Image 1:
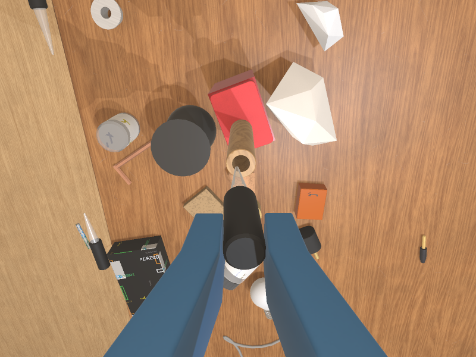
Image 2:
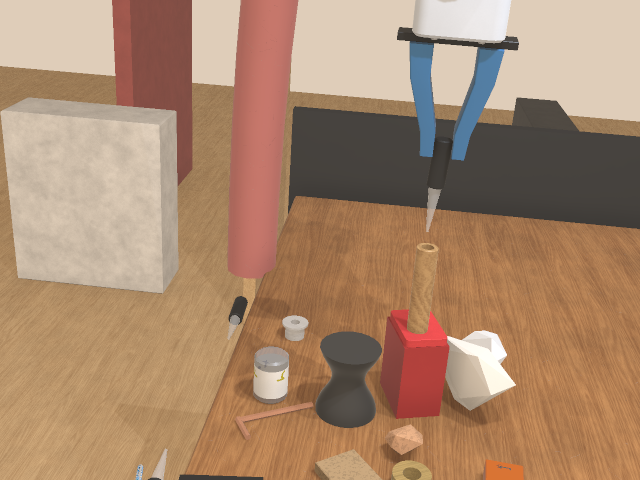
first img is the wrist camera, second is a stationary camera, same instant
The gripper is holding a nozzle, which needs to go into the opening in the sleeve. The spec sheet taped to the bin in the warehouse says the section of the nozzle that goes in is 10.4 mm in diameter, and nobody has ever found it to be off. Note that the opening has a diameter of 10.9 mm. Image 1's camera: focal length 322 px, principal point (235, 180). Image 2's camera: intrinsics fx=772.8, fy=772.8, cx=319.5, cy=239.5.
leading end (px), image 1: (236, 168)
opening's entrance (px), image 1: (241, 163)
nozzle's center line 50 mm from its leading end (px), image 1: (240, 210)
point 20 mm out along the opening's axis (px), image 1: (240, 176)
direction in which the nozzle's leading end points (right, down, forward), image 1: [-0.03, -0.39, 0.92]
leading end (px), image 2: (427, 231)
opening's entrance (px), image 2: (427, 247)
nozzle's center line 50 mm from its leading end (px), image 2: (437, 174)
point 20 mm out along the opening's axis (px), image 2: (430, 225)
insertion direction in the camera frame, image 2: [-0.06, 0.91, 0.40]
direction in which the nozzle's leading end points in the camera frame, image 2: [-0.11, 0.91, 0.41]
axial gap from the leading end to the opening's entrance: 0.0130 m
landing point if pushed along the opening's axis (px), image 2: (425, 245)
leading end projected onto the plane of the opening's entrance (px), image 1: (237, 160)

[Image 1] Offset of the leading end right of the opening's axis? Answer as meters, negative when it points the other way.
-0.0023

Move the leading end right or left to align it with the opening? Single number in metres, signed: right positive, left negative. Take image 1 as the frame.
0.0023

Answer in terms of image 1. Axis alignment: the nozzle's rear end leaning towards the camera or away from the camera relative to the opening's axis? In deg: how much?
0 degrees

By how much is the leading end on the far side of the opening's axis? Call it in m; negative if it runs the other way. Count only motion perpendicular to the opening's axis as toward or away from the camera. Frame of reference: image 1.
-0.0022

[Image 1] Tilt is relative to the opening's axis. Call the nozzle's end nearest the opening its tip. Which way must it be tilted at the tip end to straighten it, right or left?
right

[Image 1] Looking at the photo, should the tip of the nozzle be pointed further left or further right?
It should be pointed further right.
